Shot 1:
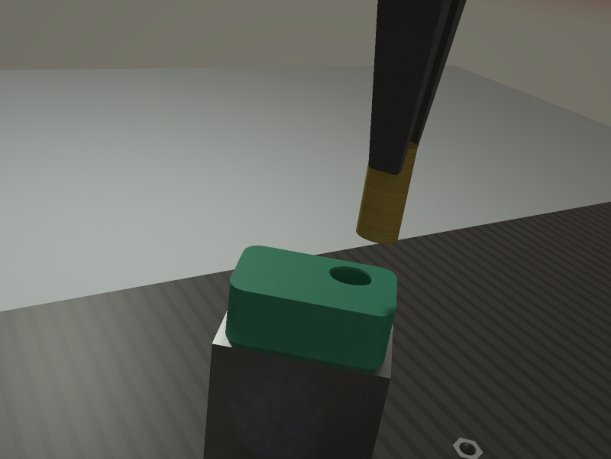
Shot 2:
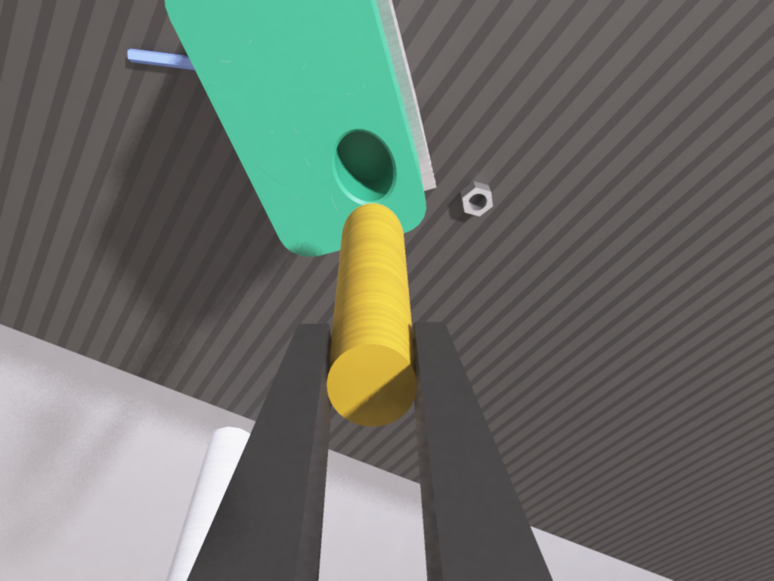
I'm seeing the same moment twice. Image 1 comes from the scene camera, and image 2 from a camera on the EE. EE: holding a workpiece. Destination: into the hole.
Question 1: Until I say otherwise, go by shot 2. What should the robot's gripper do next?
Turn the workpiece 16° anticlockwise, as seen from its tail end. Move the workpiece 3 mm to the left and 9 mm nearer to the camera. Then guide it straight in.
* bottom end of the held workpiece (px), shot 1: (376, 235)
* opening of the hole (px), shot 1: (351, 275)
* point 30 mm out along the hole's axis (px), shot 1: (359, 229)
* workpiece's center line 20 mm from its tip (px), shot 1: (383, 203)
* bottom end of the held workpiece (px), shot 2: (372, 241)
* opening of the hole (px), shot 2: (364, 169)
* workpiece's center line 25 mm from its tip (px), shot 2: (372, 294)
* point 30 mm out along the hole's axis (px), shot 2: (362, 214)
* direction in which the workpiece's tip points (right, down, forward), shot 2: [-0.02, -0.61, 0.79]
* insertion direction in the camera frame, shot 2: [-0.02, -0.61, 0.79]
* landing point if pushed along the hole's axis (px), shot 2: (372, 195)
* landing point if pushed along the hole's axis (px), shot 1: (367, 278)
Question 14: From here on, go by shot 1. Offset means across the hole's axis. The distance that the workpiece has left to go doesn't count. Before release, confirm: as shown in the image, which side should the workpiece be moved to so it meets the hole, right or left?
Left
